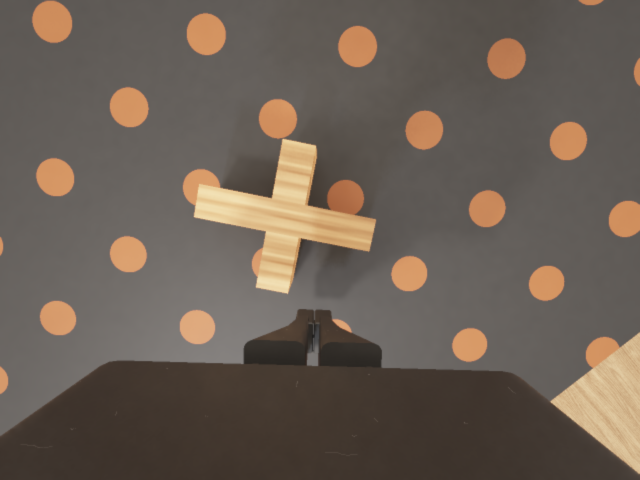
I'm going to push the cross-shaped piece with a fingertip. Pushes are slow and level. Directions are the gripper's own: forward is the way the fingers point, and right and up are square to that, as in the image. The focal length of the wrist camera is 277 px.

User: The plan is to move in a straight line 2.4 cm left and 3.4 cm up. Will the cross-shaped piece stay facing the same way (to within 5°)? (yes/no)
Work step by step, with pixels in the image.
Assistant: The push goes from [313, 323] to [269, 259].
In the image, it goes mostly up.
The center of mass is at [288, 217].
The push's line passes left of the center of mass.
Pushing up, left of the center of mass, turns it clockwise.
Answer: no
